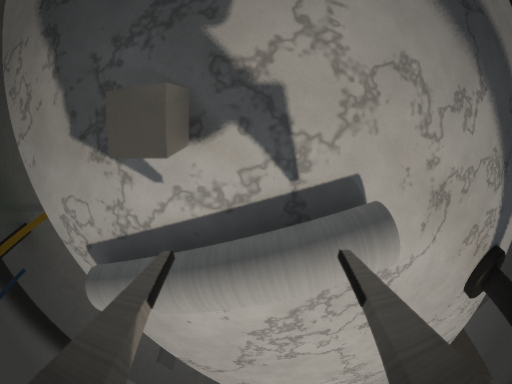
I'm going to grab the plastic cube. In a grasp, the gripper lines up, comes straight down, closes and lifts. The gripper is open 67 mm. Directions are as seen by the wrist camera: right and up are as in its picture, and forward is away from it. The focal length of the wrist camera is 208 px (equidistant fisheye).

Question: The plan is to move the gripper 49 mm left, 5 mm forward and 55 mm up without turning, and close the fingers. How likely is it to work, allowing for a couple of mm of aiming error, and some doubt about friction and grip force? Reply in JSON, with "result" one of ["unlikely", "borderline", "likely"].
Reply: {"result": "likely"}

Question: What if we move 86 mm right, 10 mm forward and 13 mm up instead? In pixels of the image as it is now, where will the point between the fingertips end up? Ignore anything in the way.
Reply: [416, 215]

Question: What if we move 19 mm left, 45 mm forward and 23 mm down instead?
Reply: [225, 268]

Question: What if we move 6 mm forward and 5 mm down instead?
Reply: [256, 263]

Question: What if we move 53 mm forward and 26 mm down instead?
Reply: [256, 270]

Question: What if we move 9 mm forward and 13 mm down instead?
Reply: [256, 277]

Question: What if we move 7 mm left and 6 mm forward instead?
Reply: [238, 252]
